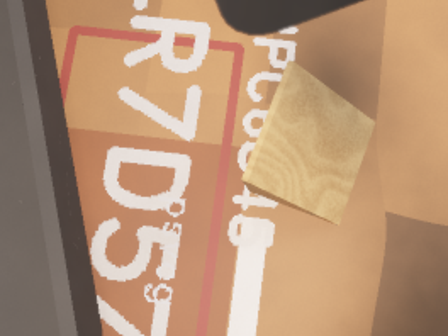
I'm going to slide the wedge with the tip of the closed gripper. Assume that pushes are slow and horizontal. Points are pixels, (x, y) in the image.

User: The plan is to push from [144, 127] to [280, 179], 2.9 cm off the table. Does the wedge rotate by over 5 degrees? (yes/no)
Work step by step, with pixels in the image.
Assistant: In the image, it goes mostly right.
The center of mass is at [300, 146]. Projected to the push's height, it's at [302, 139].
The push's line passes below the center of mass.
Pushing right, below the center of mass, turns it counterclockwise.
Answer: yes
